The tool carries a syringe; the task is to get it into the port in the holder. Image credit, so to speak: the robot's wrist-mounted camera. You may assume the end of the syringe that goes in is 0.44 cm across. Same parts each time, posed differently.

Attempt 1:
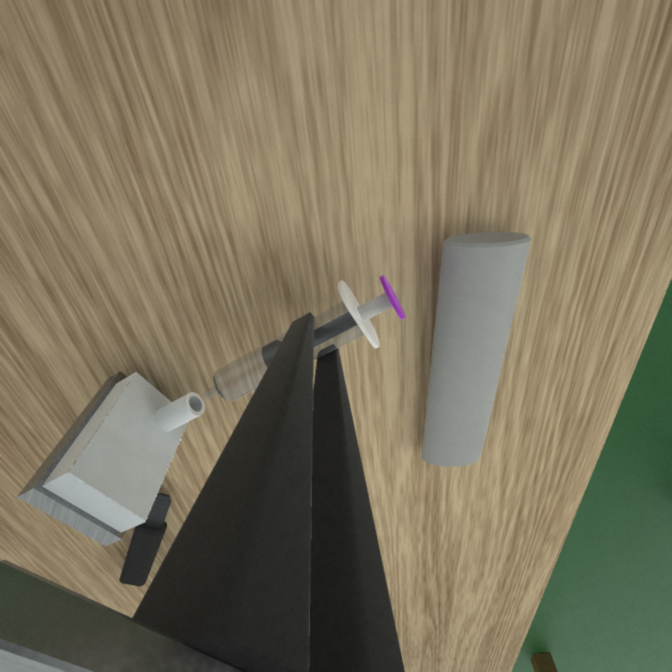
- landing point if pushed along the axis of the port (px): (188, 404)
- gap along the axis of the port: 11 mm

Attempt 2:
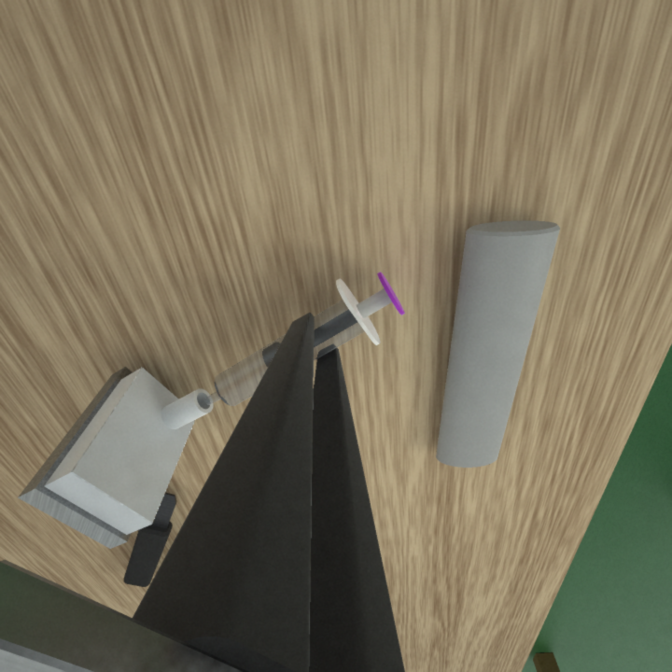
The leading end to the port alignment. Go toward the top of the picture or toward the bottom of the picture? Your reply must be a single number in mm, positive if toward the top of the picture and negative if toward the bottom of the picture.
1
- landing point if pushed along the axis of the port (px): (203, 403)
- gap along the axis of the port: 2 mm

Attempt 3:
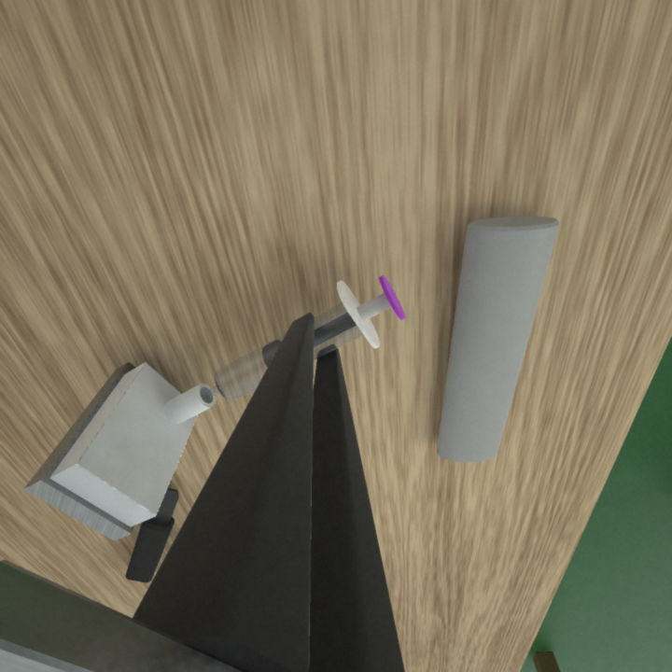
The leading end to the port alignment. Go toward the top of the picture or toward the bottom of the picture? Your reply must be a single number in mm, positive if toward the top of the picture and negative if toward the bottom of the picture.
0
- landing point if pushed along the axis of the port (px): (206, 395)
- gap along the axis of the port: 1 mm

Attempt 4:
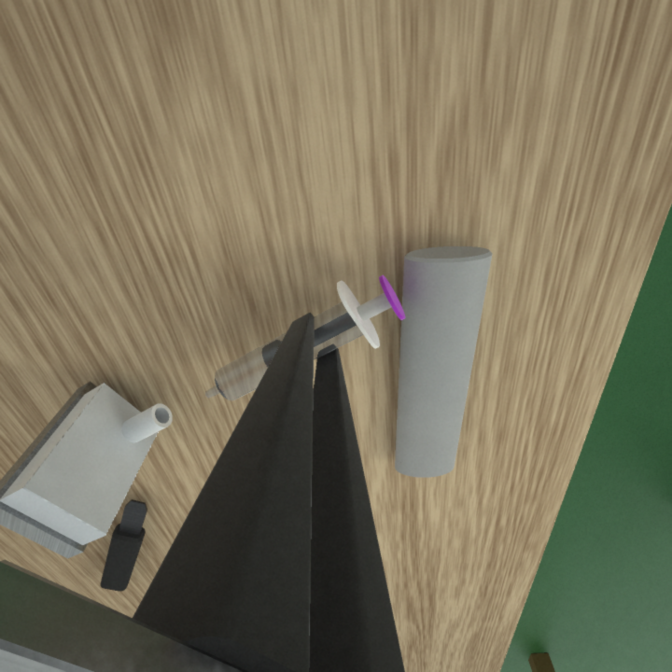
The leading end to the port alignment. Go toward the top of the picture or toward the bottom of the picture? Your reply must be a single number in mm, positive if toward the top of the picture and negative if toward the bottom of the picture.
1
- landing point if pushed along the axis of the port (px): (166, 416)
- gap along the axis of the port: 27 mm

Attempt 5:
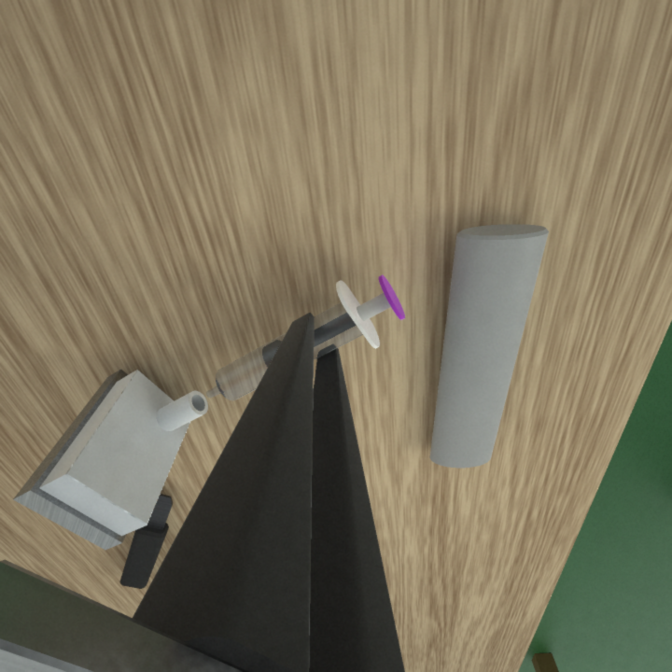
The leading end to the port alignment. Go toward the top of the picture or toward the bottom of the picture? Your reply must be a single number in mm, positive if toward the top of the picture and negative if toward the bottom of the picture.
-1
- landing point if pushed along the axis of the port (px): (200, 399)
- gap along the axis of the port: 6 mm

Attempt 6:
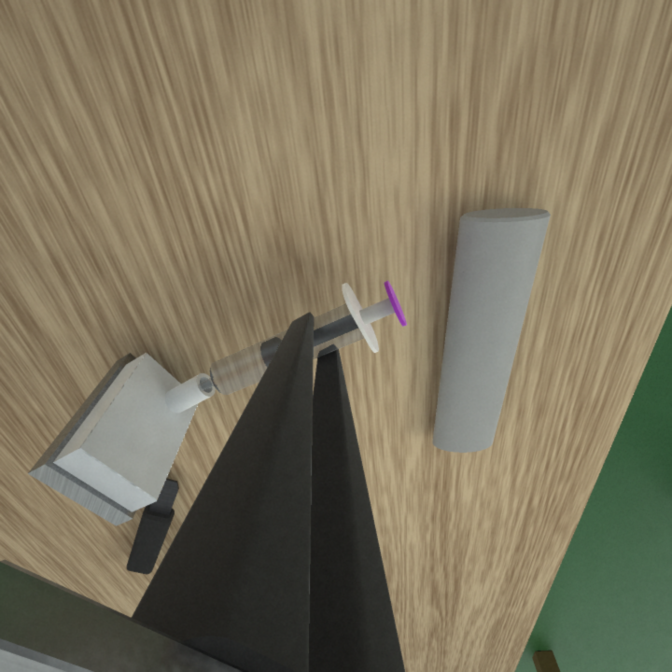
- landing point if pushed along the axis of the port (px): (198, 388)
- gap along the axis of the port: 1 mm

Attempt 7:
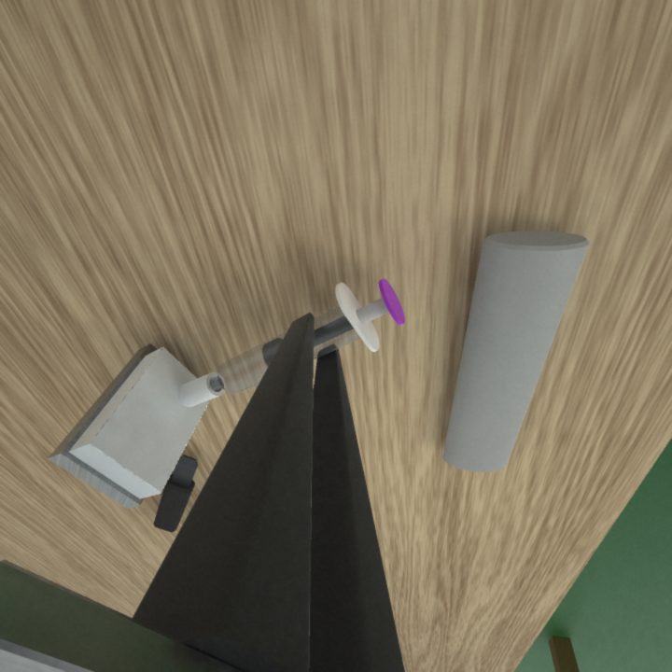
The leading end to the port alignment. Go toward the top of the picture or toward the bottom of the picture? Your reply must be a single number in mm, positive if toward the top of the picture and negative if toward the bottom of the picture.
1
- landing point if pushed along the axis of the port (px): (211, 387)
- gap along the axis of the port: 0 mm

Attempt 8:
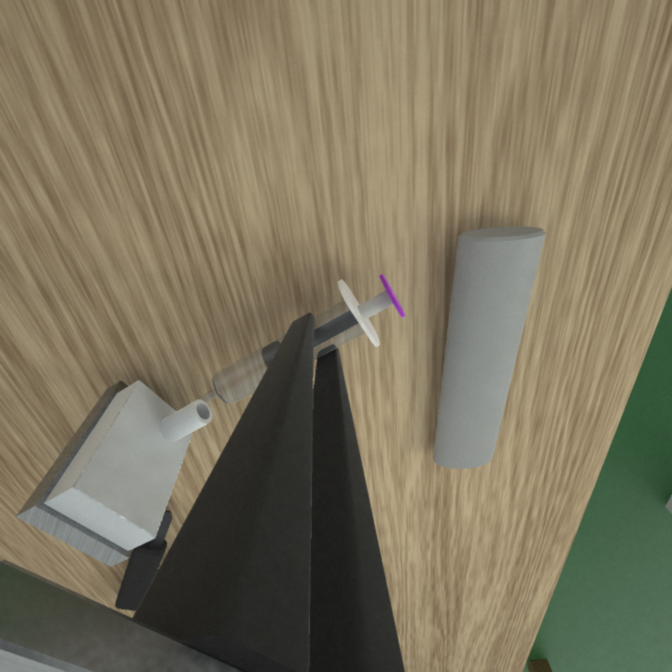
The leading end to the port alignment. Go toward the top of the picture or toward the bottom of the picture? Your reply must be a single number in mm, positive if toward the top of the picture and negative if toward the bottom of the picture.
-5
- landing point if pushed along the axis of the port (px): (197, 403)
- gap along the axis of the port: 4 mm
